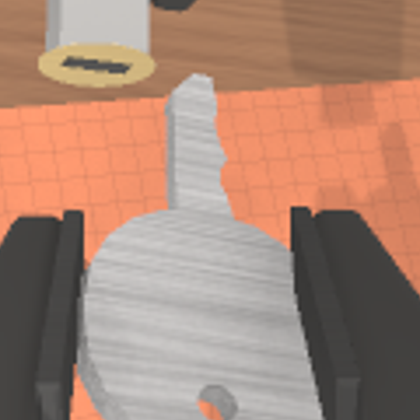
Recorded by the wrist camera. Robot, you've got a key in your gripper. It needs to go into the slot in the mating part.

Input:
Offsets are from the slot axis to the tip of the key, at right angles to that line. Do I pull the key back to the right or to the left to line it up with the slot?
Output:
left
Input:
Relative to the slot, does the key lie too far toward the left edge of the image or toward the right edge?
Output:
It lies too far toward the right edge.
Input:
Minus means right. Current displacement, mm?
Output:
-11 mm
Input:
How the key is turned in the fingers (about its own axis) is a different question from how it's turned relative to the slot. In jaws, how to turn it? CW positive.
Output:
-20°
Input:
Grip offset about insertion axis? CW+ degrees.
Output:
+20°
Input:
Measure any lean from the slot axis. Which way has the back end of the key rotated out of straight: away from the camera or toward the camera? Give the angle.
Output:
Toward the camera, 17°
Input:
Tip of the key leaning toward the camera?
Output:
No
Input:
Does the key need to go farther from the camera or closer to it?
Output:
Closer to the camera, by 4 mm.
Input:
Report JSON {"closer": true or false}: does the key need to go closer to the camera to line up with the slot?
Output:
{"closer": true}
